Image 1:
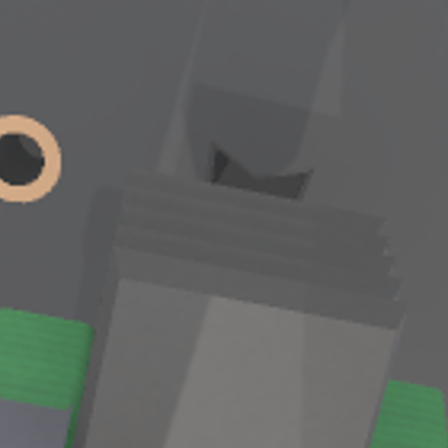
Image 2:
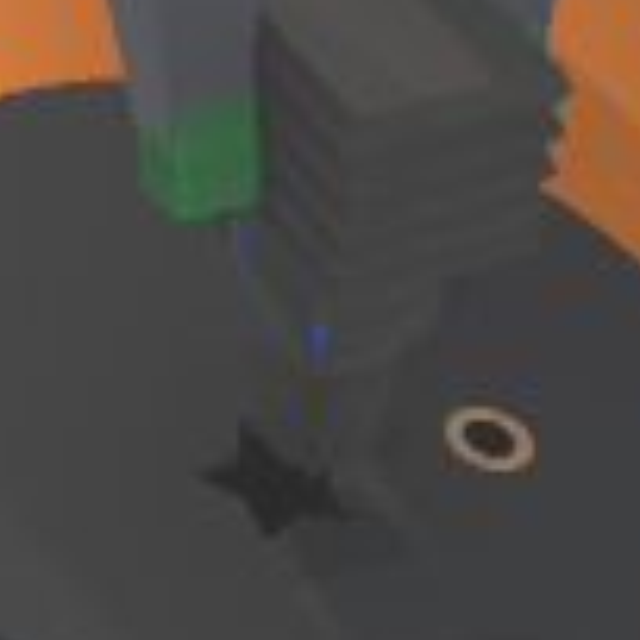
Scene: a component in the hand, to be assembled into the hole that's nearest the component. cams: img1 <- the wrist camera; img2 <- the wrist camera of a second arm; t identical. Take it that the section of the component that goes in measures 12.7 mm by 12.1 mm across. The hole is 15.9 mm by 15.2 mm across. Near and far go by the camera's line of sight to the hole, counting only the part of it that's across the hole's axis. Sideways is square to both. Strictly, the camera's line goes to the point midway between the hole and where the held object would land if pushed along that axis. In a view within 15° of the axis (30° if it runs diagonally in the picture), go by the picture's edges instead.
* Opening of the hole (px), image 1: (245, 221)
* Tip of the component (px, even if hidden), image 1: (217, 216)
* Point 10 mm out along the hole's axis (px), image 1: (232, 251)
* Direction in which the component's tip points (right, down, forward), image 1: [-0.05, -0.32, 0.95]
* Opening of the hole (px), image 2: (282, 478)
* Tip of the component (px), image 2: (313, 459)
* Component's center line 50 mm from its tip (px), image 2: (361, 33)
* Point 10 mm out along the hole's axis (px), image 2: (304, 403)
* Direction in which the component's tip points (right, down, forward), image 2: [-0.09, 0.75, 0.65]
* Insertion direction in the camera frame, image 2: [-0.24, 0.77, 0.60]
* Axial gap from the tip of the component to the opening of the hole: 2.4 mm
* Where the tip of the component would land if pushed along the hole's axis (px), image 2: (308, 477)
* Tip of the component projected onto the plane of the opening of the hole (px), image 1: (221, 210)
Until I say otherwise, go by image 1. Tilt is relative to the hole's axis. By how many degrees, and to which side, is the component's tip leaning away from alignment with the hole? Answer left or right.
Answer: 9.1 degrees, left
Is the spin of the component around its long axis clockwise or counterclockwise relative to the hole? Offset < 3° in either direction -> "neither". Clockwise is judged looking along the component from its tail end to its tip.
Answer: neither
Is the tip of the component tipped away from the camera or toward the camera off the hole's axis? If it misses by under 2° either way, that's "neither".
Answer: neither
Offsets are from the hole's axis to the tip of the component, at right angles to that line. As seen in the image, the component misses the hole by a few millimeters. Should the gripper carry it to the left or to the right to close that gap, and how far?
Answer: To the right, 2.8 mm
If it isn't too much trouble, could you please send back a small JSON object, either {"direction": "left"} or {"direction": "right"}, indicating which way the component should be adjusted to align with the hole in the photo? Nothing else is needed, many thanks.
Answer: {"direction": "right"}
